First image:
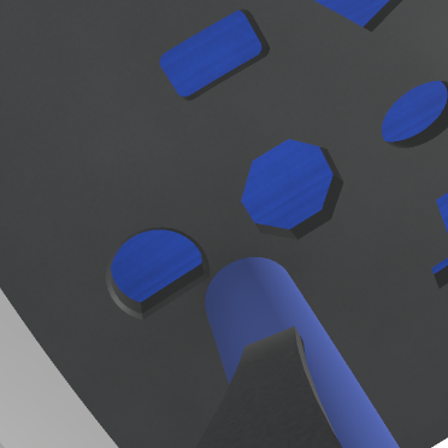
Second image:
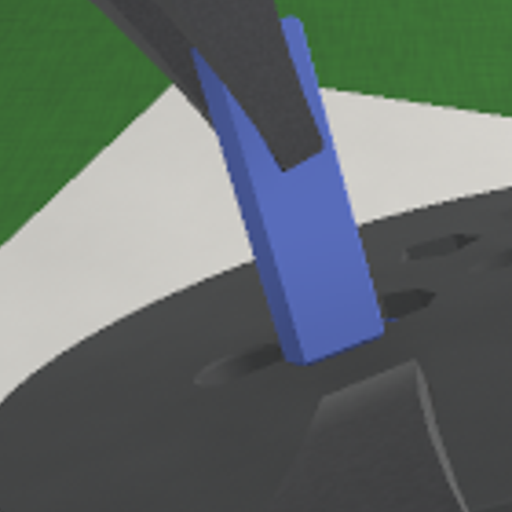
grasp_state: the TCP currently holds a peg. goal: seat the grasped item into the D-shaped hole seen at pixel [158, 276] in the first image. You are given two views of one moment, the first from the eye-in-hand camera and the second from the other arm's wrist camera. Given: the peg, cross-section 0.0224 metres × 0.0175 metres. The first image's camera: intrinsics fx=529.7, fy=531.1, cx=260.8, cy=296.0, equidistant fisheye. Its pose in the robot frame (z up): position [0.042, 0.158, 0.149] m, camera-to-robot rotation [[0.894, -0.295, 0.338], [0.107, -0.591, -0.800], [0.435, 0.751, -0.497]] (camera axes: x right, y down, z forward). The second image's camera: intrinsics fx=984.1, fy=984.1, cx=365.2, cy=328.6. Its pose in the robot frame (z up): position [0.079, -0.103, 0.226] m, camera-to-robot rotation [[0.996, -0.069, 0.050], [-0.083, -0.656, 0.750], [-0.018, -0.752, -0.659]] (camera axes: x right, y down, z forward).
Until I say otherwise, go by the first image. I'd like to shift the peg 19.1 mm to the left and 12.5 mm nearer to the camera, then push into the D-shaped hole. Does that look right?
Not yet. Turn the peg 3.8° anticlockwise, as seen from its rear end. Then make that move, and guide it straight in.
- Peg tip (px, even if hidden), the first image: (248, 296)
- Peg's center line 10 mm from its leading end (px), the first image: (258, 317)
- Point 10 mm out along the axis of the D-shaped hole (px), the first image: (161, 296)
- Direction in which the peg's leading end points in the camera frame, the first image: [-0.25, -0.48, 0.84]
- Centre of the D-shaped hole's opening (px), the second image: (247, 363)
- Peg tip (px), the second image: (335, 347)
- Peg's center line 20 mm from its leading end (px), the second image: (310, 260)
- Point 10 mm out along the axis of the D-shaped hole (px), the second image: (233, 322)
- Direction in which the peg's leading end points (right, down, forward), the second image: [0.26, 0.92, 0.28]
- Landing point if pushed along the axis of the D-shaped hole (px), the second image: (336, 352)
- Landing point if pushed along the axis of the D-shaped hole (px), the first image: (247, 294)
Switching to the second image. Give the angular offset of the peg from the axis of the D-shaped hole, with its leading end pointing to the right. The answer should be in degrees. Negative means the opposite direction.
0.0
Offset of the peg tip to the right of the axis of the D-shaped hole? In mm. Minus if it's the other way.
19.7
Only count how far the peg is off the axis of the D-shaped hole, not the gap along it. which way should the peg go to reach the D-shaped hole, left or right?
left
